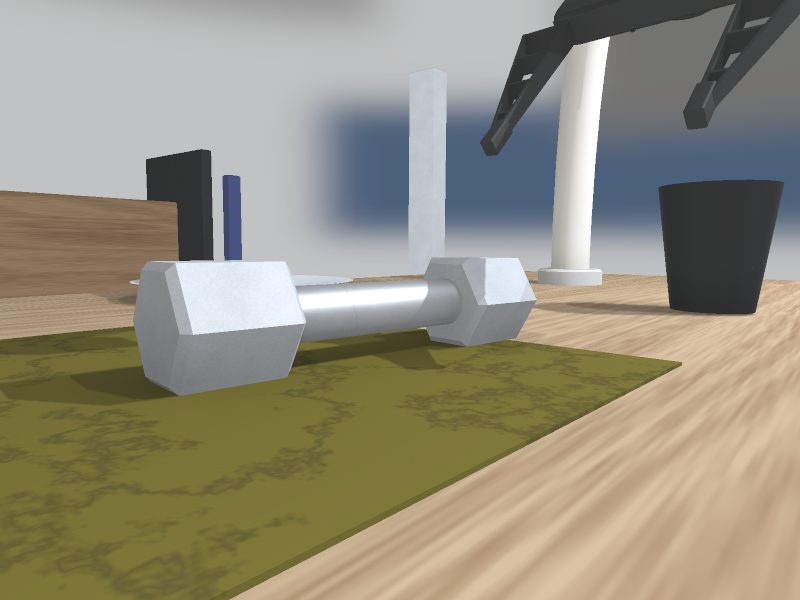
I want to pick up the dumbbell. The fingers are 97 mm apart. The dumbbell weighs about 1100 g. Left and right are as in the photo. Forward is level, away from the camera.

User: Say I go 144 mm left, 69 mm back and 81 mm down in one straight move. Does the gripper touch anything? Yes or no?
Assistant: No
